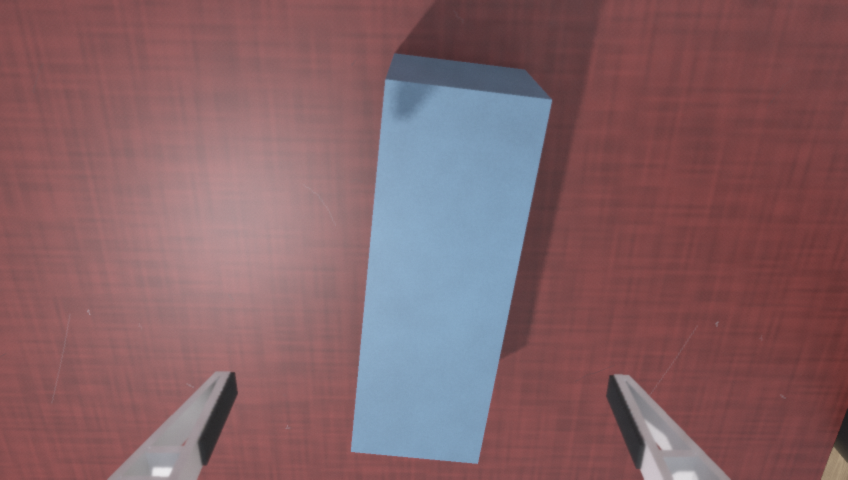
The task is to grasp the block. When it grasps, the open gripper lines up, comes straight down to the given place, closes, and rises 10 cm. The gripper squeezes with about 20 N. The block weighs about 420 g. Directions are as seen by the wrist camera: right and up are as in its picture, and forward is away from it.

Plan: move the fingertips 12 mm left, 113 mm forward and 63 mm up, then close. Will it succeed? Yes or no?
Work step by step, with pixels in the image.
Open fingertips: [290, 162] and [494, 164]
Their height above the table: 14 mm
Way in: a finger hits the block at [507, 211].
Answer: No

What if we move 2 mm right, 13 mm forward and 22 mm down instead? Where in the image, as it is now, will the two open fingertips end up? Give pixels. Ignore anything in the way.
[263, 462] and [601, 465]

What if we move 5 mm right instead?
[260, 382] and [630, 385]

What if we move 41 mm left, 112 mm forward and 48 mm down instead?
[218, 438] and [423, 439]

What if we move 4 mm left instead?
[216, 382] and [587, 385]

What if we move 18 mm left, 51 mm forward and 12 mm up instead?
[226, 304] and [496, 306]

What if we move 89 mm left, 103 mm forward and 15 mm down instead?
[87, 359] and [299, 361]
